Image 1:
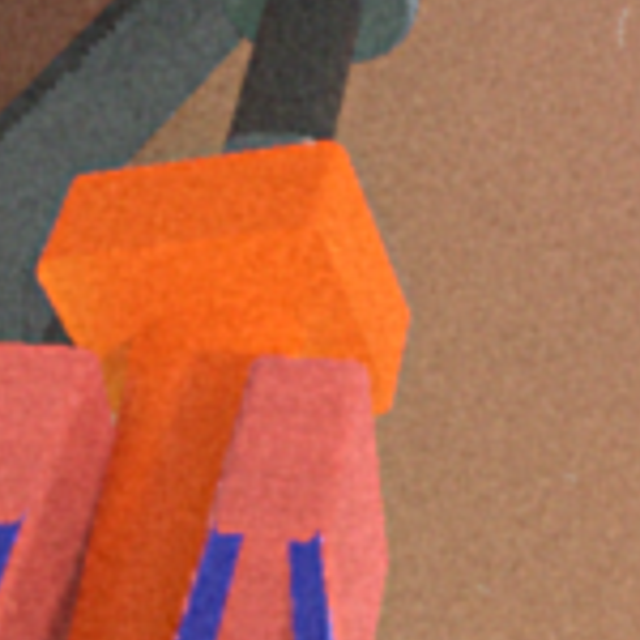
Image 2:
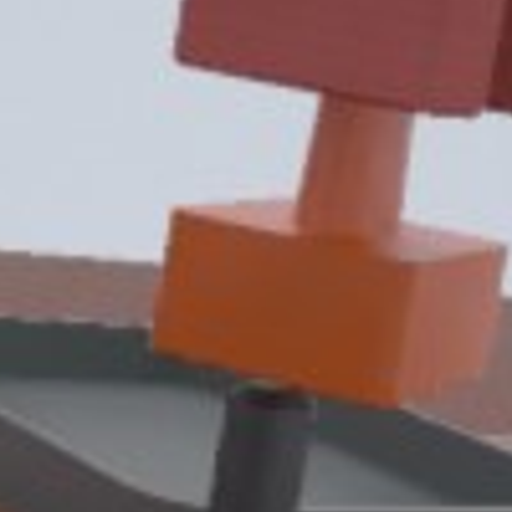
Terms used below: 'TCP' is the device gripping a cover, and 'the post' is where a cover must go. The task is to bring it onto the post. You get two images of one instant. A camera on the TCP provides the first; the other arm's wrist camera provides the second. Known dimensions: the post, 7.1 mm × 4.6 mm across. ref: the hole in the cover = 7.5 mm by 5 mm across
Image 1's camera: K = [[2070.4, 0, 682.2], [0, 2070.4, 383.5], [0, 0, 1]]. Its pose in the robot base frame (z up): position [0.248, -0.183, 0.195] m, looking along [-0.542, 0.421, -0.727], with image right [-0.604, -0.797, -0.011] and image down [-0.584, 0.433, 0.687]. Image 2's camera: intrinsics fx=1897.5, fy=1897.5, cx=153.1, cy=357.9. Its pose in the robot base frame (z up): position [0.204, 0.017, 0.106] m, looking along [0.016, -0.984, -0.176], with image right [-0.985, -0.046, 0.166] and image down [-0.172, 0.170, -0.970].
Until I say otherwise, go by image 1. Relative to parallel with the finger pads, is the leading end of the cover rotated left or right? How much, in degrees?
0°

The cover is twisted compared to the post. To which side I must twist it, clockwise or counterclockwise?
Clockwise

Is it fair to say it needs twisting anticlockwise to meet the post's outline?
No

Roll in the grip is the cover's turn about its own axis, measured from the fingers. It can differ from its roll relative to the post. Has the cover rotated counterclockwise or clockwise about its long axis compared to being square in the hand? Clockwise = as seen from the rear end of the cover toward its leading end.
Counterclockwise

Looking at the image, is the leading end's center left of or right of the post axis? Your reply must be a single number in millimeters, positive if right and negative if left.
-0.5

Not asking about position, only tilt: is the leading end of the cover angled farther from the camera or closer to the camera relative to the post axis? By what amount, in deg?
1° closer

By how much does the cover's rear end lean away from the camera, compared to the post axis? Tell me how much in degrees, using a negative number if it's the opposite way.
1

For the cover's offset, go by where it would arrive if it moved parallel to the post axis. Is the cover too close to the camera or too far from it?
Too far

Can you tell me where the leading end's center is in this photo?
[245, 250]

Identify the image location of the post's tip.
[272, 171]

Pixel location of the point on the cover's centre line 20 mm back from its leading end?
[182, 462]

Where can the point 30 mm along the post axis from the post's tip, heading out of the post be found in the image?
[190, 495]

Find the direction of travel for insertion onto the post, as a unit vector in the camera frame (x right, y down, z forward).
[0.01, -0.69, 0.73]

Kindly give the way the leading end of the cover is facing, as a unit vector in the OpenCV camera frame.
[0.04, -0.69, 0.72]

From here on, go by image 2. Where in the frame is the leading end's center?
[322, 362]

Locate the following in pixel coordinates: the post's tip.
[275, 383]

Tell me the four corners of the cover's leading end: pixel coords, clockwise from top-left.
[141, 349], [270, 321], [489, 375], [385, 413]

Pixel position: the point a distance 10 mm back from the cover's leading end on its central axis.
[349, 210]

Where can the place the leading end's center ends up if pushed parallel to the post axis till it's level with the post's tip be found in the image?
[314, 403]

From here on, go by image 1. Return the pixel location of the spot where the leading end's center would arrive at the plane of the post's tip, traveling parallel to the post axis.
[251, 225]
